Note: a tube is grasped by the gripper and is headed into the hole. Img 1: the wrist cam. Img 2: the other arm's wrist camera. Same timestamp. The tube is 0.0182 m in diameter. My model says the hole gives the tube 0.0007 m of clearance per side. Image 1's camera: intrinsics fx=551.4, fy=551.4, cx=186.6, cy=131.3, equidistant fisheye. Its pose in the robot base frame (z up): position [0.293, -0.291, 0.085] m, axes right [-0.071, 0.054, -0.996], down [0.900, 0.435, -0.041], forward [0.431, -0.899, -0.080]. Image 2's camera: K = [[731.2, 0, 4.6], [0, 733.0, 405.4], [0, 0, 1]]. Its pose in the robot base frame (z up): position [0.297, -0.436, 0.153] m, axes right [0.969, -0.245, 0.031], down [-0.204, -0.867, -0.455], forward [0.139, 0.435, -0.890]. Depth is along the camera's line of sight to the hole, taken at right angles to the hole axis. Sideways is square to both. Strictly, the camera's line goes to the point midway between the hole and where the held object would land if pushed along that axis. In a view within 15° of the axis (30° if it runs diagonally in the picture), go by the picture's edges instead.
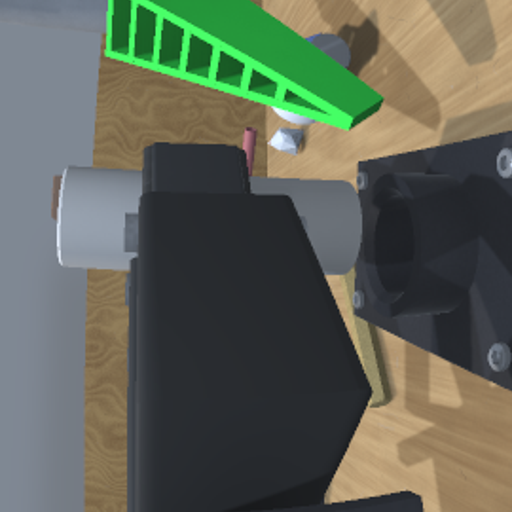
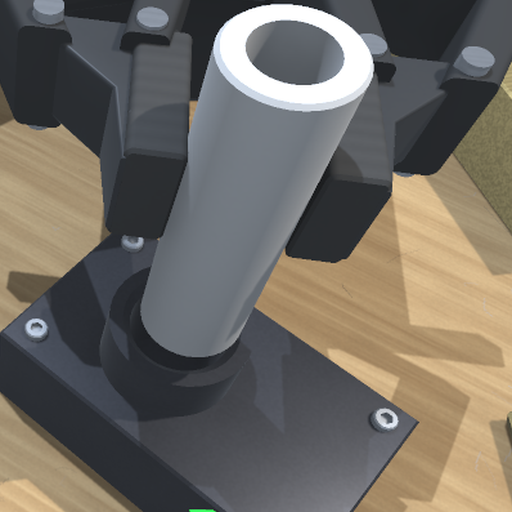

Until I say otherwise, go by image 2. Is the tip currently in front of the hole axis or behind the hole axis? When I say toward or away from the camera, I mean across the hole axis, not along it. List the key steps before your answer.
Image 2: tip at (191, 313), hole at (182, 322)
Image 1: tip at (342, 227), hole at (386, 245)
Let g be the gap along the axis, d the offset away from image 2's camera, and s the offset to the right in image 2
s ≈ 0.9 mm
In image 2 it looks 2.0 mm out along the axis: 0.6 g + 0.8 d = 2.0
In image 1 it looks 8.6 mm out along the axis: 0.9 g - 0.09 d + 0.42 s = 8.6
Solving: g = 8.7 mm, d = -4.0 mm
=> in front
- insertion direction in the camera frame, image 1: [1.00, 0.04, 0.08]
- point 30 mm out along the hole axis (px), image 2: (229, 214)
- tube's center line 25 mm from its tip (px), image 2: (229, 217)
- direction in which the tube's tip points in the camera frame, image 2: [0.00, 0.46, 0.89]
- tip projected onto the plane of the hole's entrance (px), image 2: (179, 339)
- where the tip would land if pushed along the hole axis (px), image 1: (383, 227)
